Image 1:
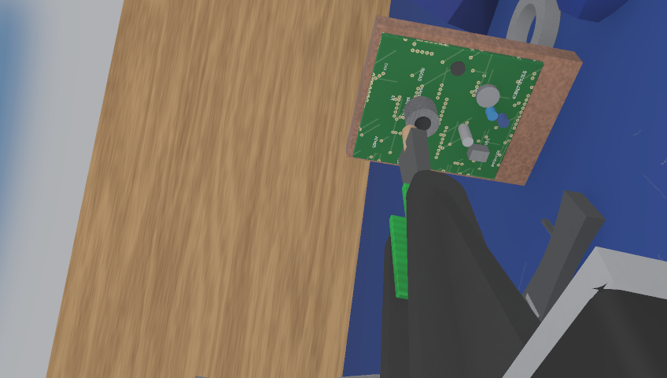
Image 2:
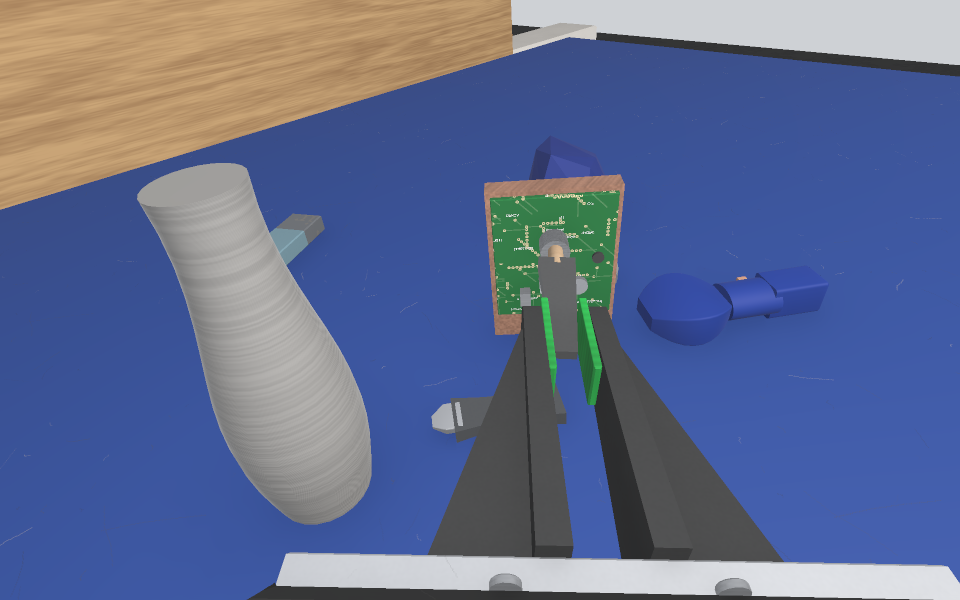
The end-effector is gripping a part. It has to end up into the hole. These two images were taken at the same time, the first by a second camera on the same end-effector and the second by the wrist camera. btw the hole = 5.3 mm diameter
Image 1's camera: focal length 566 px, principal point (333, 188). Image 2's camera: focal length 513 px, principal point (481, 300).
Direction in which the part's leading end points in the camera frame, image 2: [0.07, -0.60, 0.79]
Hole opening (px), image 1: (422, 123)
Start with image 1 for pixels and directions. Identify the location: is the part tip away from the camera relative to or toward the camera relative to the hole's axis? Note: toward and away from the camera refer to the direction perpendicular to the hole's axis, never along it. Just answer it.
Toward
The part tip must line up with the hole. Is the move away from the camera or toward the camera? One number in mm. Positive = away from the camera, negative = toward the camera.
+1.4
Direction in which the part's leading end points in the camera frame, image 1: [0.02, -0.63, 0.78]
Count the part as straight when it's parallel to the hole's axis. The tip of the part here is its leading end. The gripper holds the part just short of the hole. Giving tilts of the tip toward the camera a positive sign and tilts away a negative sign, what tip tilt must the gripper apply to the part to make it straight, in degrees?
-2.2°
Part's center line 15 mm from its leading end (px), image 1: (414, 160)
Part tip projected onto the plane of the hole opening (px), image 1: (408, 122)
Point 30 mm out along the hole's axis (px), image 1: (435, 179)
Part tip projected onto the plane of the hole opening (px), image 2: (553, 243)
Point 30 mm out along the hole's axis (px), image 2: (564, 306)
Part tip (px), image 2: (555, 250)
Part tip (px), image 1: (409, 131)
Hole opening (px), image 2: (555, 254)
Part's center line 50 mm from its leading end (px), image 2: (564, 351)
